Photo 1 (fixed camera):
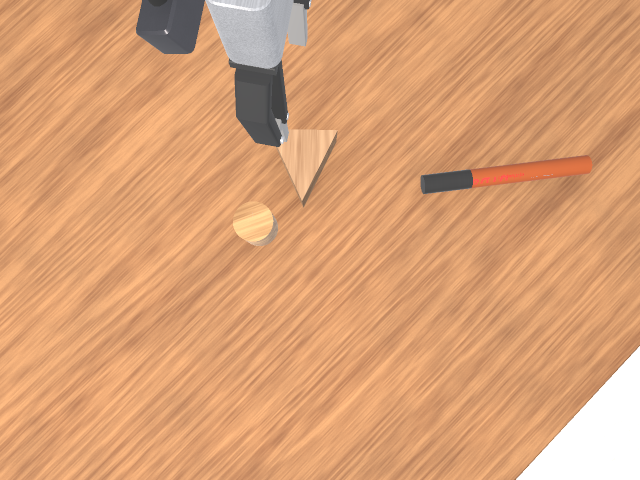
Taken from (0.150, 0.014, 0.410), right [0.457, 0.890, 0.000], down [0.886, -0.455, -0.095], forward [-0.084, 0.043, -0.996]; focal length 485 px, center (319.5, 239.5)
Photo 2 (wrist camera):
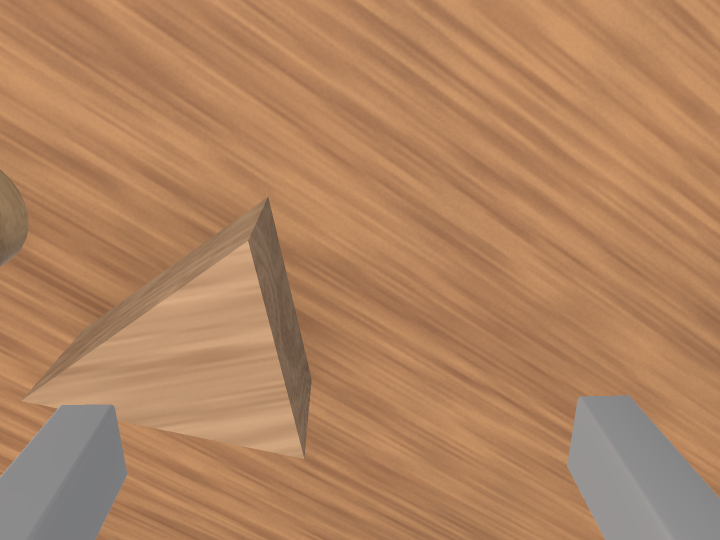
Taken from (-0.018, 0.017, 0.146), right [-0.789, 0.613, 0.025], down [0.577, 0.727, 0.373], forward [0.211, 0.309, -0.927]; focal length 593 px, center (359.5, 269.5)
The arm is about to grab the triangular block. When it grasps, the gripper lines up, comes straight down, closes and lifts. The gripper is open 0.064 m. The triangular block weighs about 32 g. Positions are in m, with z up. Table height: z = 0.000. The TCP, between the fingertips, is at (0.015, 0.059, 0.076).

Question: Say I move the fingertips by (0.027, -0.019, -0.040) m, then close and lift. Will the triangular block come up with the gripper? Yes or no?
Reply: No
